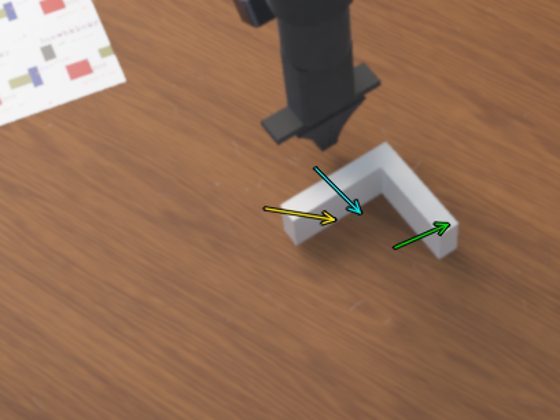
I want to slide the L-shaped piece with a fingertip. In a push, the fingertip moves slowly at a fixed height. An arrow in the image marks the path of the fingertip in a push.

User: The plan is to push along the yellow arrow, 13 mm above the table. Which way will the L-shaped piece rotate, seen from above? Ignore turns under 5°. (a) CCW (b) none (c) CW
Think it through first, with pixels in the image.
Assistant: The push goes from (265, 208) to (334, 219).
In the image, it goes mostly right.
The center of mass is at (374, 199).
The push's line passes below the center of mass.
Pushing right, below the center of mass, turns it counterclockwise.
Answer: a
